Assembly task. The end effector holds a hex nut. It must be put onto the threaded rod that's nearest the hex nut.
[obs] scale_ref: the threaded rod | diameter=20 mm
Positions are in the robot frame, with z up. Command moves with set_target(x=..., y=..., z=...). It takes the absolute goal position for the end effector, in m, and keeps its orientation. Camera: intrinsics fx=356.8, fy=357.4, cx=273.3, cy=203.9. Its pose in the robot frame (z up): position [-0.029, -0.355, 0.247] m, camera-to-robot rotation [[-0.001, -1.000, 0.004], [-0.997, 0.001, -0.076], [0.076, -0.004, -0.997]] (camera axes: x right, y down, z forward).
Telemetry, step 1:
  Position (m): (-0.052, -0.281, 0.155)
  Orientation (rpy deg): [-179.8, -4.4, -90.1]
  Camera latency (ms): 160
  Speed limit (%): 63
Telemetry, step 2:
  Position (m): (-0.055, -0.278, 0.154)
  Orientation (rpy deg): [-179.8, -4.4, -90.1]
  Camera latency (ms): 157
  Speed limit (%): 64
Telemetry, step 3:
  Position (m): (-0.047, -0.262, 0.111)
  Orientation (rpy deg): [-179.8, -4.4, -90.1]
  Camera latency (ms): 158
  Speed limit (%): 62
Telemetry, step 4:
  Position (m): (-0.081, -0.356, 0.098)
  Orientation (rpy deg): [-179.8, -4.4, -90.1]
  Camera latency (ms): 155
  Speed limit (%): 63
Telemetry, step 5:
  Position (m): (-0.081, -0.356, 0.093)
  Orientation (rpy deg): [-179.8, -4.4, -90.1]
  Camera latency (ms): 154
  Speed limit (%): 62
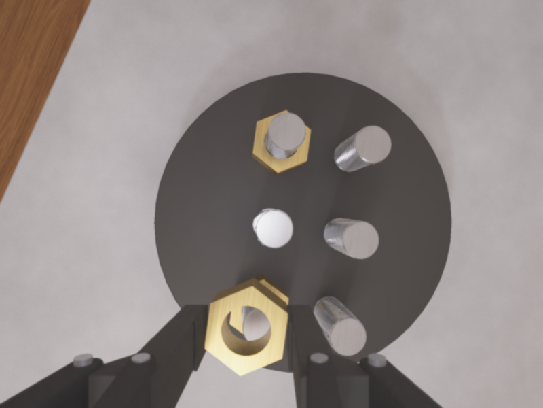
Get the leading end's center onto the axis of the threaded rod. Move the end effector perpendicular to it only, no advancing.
set_target(x=-0.091, y=-0.362, z=0.093)

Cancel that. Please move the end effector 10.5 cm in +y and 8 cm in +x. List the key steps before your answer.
Now at (-0.081, -0.356, 0.093)
Move by (0.080, 0.105, 0.000)
x: -0.081 + 0.080 = -0.001
y: -0.356 + 0.105 = -0.251
z: 0.093 + 0.000 = 0.093
Answer: set_target(x=-0.001, y=-0.251, z=0.093)

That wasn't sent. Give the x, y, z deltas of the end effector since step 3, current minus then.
(-0.034, -0.094, -0.018)
